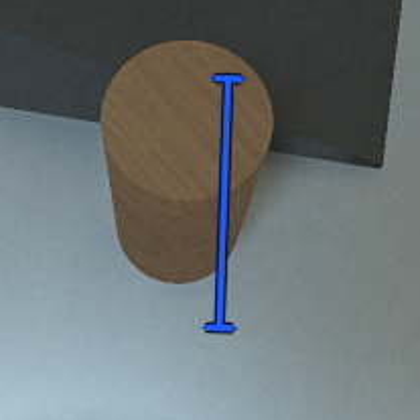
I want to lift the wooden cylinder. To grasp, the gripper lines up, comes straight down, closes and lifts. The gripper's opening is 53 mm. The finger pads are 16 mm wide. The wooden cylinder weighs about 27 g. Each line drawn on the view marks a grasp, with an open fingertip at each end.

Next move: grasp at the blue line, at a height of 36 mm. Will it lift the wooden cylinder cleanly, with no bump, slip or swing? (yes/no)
yes
